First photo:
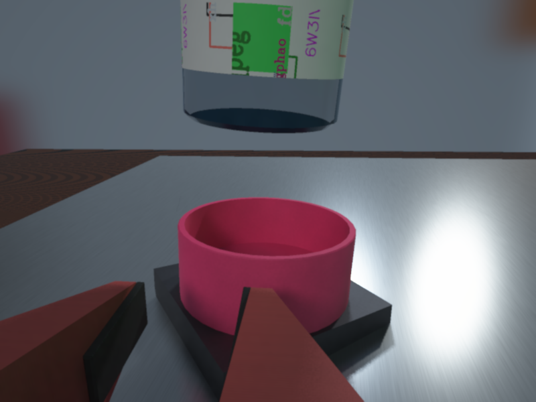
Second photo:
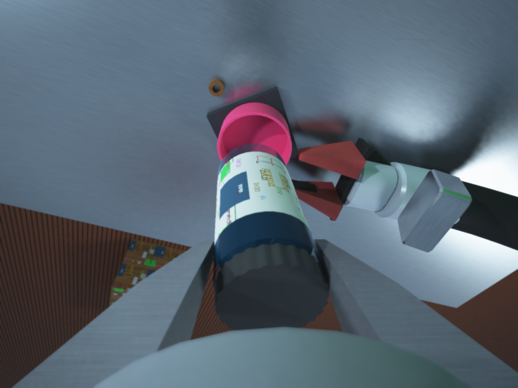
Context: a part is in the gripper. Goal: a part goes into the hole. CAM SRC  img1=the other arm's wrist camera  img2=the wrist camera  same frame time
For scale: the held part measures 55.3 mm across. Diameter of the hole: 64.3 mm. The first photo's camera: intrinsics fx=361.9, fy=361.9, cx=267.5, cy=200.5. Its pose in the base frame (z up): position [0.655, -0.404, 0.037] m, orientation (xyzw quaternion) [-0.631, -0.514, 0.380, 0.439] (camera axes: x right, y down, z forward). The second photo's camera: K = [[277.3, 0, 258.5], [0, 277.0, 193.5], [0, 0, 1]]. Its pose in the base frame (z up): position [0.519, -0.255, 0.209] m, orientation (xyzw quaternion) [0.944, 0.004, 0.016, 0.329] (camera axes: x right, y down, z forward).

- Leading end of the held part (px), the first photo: [260, 118]
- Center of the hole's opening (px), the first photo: [267, 221]
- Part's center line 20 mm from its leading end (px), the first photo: [263, 60]
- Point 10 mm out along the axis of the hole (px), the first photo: [268, 196]
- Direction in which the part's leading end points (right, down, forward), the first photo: [-0.06, 0.92, 0.37]
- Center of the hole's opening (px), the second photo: [254, 149]
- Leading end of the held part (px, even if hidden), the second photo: [252, 174]
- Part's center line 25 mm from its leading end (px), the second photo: [255, 191]
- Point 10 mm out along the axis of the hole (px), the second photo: [254, 154]
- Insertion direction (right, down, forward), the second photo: [0.00, -0.56, 0.83]
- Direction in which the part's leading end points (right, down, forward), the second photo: [-0.10, -0.55, 0.83]
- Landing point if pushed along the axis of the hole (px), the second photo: [253, 152]
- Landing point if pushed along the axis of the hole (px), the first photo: [257, 220]
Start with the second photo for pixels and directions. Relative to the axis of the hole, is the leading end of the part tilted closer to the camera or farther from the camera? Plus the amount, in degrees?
1° farther
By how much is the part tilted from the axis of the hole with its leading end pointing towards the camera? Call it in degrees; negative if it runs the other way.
-1
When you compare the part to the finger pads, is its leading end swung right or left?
Left
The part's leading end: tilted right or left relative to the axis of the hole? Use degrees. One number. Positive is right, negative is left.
-6
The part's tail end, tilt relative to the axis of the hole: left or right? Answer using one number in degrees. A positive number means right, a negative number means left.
6
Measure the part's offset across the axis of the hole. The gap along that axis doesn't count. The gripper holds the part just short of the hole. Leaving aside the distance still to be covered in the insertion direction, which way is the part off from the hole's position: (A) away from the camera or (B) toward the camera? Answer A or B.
A
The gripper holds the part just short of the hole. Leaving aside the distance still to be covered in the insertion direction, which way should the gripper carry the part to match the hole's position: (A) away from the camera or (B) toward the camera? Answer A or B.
B
